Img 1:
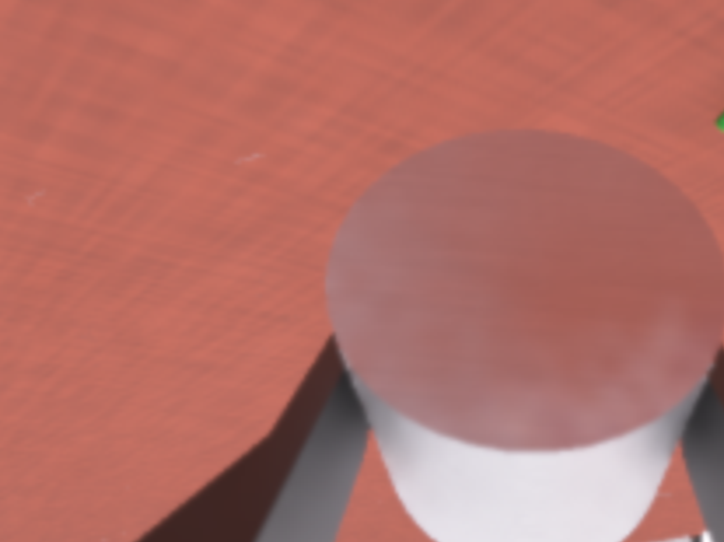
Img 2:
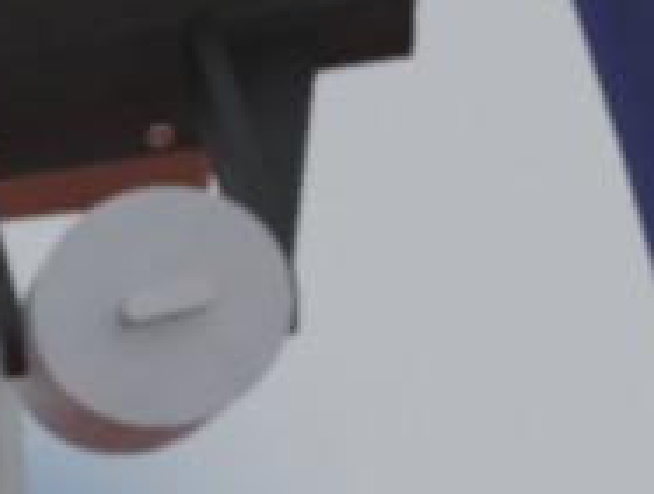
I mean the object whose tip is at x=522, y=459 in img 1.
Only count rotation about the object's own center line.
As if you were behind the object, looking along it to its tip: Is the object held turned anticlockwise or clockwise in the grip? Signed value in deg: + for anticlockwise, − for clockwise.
-4
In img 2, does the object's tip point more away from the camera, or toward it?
Toward
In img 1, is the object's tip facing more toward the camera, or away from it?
Away
